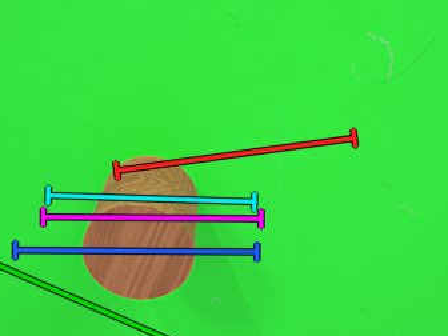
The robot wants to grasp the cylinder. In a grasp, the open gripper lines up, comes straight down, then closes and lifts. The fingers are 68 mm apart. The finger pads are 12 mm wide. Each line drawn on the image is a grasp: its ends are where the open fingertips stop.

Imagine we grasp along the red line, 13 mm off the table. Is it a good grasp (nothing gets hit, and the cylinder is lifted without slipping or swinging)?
No
